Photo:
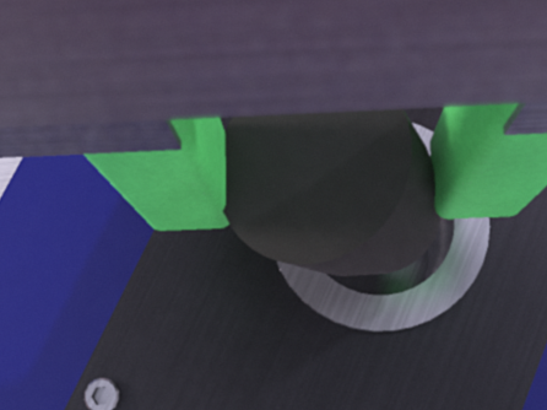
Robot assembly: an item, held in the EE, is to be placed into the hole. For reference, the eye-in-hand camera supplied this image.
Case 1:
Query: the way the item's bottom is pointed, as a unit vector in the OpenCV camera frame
[0.42, 0.21, 0.88]
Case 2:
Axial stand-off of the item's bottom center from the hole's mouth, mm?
Unclear from nearly end-on: roughly 3 to 18 mm. A look from the side would help.
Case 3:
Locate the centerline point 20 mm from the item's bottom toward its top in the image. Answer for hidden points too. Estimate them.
(341, 184)
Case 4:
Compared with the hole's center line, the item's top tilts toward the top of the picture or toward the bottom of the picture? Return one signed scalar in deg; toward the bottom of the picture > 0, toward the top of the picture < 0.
0
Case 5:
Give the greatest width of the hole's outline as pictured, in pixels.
152 px
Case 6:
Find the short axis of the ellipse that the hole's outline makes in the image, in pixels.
145 px
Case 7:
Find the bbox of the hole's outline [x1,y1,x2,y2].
[302, 148, 454, 295]
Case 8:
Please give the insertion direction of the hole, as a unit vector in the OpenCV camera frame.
[0.05, 0.24, 0.97]
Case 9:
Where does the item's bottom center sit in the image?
(379, 212)
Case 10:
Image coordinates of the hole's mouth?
(378, 220)
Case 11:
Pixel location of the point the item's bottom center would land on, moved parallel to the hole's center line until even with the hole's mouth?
(377, 220)
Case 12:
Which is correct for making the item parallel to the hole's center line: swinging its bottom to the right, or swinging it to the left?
left
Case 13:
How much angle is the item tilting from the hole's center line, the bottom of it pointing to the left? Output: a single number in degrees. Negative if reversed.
-22
